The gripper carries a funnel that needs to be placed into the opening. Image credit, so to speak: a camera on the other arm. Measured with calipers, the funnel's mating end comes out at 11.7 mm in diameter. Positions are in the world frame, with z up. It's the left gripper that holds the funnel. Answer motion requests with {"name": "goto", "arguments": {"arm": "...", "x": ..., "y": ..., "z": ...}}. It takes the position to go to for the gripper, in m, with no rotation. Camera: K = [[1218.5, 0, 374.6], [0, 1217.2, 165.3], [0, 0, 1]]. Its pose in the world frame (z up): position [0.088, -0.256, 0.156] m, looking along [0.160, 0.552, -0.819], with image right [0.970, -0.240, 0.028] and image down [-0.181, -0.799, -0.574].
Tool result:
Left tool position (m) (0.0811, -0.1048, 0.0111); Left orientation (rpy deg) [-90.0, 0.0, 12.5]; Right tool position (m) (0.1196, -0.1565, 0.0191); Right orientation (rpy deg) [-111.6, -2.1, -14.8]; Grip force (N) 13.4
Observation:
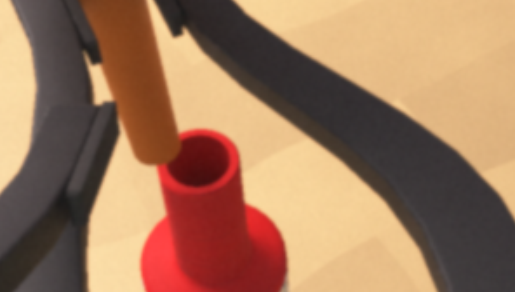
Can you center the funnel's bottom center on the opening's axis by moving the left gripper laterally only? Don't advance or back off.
{"name": "goto", "arguments": {"arm": "left", "x": 0.0885, "y": -0.1033, "z": 0.0111}}
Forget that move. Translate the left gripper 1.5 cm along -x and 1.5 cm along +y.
{"name": "goto", "arguments": {"arm": "left", "x": 0.0661, "y": -0.0898, "z": 0.0111}}
